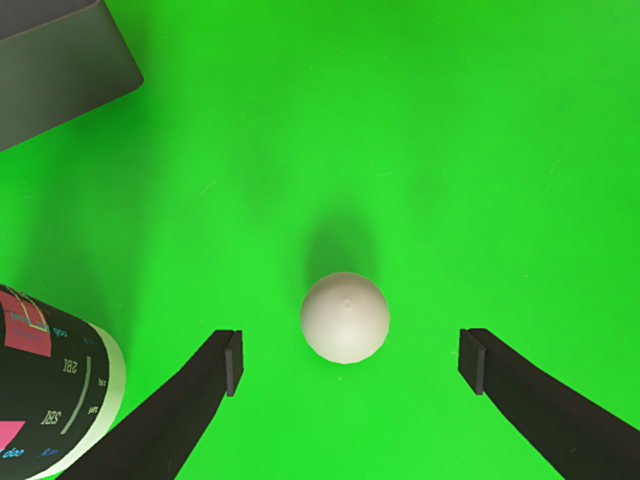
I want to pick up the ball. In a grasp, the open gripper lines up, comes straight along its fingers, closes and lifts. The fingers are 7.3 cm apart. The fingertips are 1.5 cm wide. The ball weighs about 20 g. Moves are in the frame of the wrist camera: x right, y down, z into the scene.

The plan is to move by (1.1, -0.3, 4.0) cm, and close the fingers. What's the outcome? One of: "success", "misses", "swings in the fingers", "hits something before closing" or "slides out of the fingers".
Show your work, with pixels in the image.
Open fingertips: (286, 317) and (449, 316)
Their height above the table: 1.9 cm
Way in: clear.
The fingers overlap it by 2.1 cm from their tips.
Width at the pads: 3.9 cm
Once gripped, the pads press on it head-on.
Weight: about 20 g
Center of mass: (344, 316)
The pads can hold that.
Answer: success

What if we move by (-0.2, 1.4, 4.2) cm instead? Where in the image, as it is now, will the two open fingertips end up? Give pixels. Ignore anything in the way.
(258, 354) and (419, 353)

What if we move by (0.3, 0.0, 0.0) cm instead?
(253, 350) and (468, 349)
